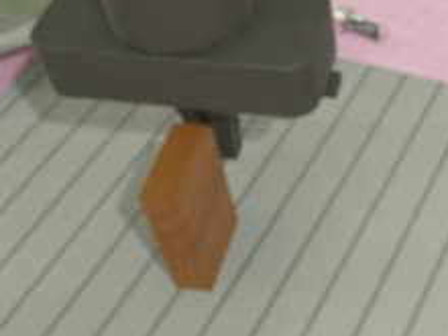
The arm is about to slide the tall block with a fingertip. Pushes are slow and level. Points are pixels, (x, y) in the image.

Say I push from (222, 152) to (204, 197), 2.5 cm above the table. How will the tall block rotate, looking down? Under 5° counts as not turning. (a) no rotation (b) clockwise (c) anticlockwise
a
